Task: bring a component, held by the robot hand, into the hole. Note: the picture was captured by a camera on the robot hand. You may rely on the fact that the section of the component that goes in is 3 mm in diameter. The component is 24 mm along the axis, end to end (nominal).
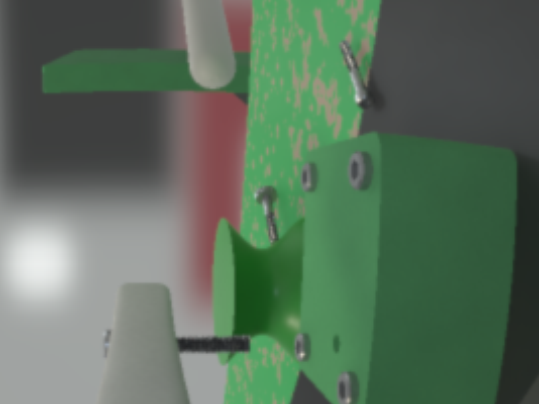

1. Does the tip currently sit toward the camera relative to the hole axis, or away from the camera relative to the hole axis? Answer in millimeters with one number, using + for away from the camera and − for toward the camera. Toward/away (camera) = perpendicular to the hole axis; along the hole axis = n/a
0
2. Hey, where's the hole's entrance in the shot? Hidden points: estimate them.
[336, 343]
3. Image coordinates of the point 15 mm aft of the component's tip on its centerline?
[157, 344]
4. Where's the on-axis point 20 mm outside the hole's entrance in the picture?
[220, 345]
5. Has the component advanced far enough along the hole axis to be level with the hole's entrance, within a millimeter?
No
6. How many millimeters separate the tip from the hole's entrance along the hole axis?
15 mm
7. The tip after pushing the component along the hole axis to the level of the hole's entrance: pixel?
[336, 343]
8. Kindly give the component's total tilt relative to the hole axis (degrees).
0
